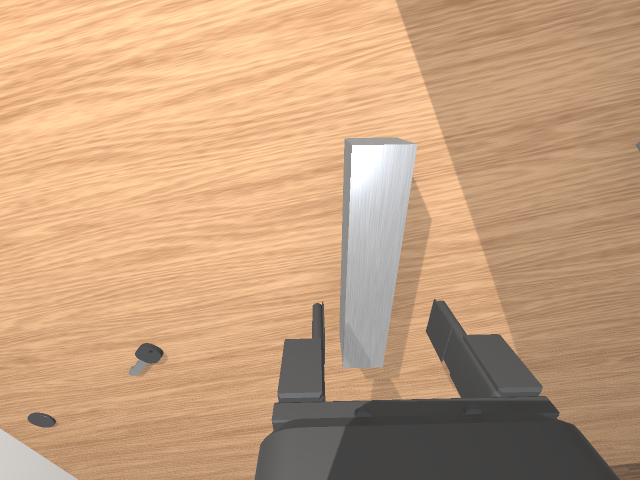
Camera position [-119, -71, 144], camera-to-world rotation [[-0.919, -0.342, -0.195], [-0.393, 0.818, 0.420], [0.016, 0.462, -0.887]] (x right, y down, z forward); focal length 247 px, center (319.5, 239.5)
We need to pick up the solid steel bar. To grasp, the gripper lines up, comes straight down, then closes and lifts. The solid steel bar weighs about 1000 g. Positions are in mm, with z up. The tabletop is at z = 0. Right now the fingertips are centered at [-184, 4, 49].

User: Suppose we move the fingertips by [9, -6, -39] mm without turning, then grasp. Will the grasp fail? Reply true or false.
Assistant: false
